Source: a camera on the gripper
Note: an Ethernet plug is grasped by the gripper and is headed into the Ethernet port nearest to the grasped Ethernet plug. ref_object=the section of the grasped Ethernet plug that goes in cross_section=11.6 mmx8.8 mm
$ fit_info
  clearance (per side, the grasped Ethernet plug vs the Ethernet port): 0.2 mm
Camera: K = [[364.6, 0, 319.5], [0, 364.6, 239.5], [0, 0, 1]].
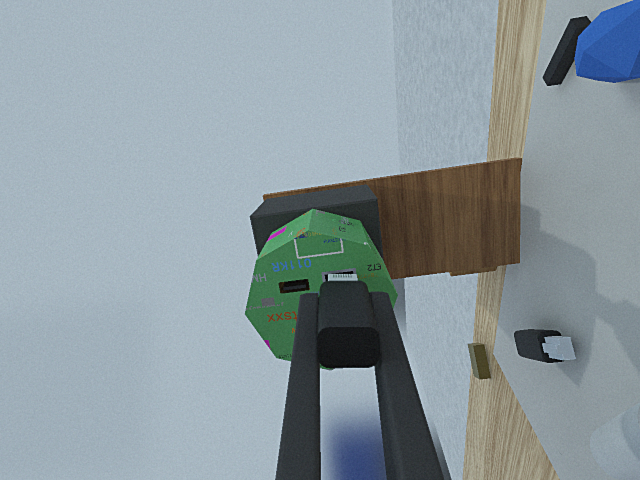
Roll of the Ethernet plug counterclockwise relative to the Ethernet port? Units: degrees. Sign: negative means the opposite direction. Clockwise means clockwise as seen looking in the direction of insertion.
-7.1
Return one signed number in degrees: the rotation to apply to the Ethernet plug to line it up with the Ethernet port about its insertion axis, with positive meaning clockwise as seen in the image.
-7.1
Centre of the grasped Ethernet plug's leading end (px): x=342, y=281
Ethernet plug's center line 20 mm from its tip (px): x=344, y=302
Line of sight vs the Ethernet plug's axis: 22.9°
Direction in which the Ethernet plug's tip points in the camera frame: [0.02, -0.28, 0.96]
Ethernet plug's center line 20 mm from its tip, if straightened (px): x=344, y=302
